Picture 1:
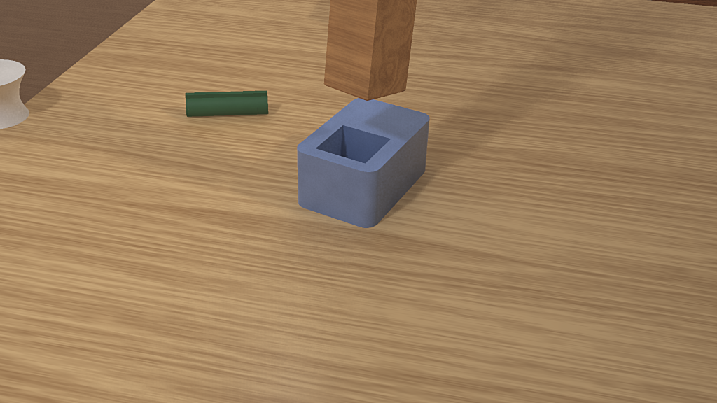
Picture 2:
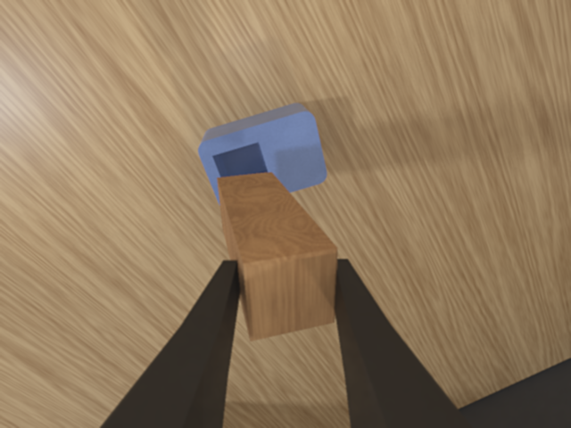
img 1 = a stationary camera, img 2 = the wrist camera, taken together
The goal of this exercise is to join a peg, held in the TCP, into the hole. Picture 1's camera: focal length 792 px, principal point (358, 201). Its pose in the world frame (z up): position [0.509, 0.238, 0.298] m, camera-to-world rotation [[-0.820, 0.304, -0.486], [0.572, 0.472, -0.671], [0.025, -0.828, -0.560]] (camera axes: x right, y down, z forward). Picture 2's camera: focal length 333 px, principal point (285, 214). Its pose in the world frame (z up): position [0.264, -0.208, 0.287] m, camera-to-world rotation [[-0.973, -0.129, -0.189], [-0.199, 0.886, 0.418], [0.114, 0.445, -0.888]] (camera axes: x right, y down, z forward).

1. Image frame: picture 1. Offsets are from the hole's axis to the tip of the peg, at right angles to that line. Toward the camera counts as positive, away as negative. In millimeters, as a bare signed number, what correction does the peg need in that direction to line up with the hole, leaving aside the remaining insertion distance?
-2.9
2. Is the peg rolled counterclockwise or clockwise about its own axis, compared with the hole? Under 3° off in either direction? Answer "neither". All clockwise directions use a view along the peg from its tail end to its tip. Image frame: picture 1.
clockwise
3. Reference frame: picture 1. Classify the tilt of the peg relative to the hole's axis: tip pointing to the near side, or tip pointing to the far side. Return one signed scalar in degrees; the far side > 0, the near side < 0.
-8.9
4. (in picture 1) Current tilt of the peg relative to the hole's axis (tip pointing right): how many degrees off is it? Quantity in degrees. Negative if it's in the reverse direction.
-3.8
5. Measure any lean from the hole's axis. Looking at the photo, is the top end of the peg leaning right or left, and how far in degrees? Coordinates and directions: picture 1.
Right, 3.8°
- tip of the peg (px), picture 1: (364, 88)
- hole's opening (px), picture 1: (353, 143)
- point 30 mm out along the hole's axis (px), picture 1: (354, 101)
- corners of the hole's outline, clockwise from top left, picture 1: (315, 148), (343, 125), (391, 138), (365, 163)
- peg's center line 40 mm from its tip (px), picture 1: (371, 24)
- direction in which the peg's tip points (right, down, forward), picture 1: [-0.09, 0.90, 0.42]
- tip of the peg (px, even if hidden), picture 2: (246, 200)
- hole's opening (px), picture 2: (243, 171)
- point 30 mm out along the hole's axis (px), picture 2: (243, 185)
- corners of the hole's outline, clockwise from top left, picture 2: (212, 155), (258, 141), (272, 185), (228, 198)
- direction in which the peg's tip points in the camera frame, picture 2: [-0.27, -0.38, 0.88]
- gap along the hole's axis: 4.06 cm
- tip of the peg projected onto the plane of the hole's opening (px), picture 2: (246, 178)
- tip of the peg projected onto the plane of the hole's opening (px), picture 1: (362, 146)
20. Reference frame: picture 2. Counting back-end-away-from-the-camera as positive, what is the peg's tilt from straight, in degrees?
-3.6 degrees
